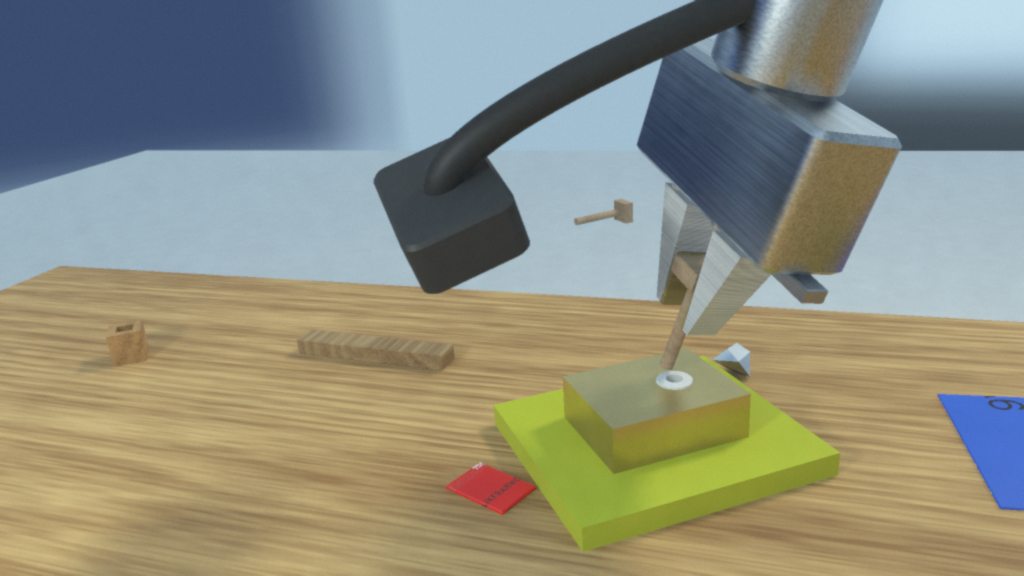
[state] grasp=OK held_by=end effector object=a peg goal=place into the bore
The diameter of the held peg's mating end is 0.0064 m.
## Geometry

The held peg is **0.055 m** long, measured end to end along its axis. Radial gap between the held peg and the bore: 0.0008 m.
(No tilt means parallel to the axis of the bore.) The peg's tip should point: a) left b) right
b
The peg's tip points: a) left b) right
a
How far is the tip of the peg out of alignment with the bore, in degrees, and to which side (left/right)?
17 degrees, left
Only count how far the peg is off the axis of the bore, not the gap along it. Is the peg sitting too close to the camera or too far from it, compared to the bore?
Too far
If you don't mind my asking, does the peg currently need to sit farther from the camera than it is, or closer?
closer
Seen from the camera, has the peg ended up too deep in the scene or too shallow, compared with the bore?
Too deep
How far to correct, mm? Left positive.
-3.7 mm
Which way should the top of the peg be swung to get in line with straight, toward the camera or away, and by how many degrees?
Away from the camera, 7°
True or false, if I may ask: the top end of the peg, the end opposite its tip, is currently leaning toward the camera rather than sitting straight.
True
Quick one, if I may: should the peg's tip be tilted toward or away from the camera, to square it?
Toward
